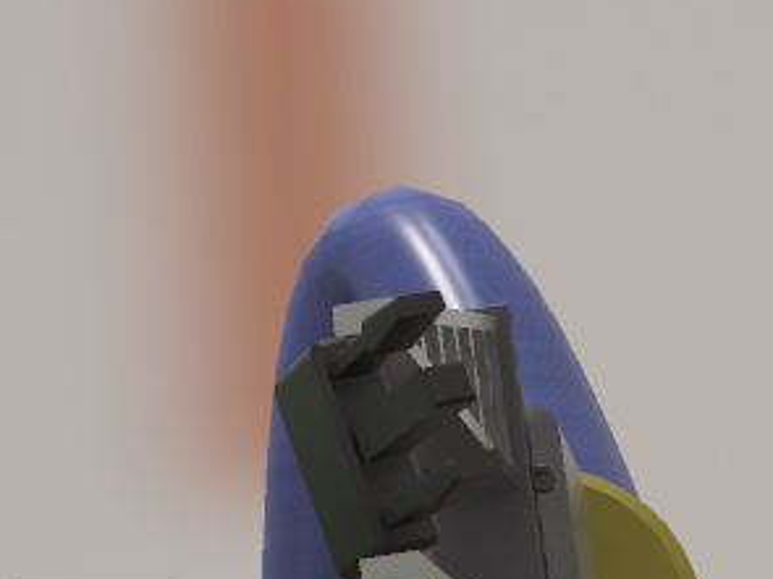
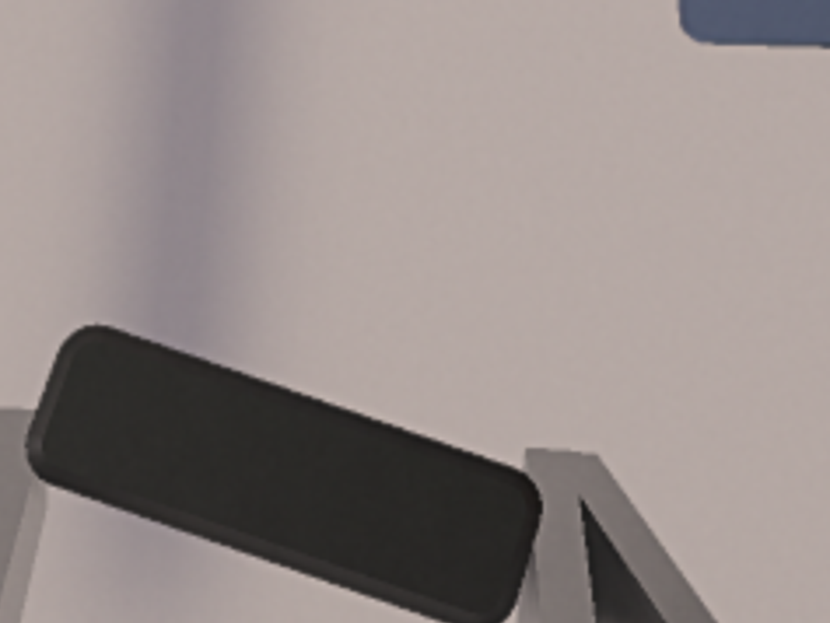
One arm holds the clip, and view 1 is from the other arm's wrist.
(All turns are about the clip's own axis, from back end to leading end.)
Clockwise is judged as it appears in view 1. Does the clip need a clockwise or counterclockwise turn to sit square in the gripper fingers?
clockwise
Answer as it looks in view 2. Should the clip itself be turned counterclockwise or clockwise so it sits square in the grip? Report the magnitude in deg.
counterclockwise, 14°
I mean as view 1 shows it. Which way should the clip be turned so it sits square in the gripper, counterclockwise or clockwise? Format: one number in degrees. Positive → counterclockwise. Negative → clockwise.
-14
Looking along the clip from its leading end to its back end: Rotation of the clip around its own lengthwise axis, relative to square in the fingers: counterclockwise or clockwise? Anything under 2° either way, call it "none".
counterclockwise
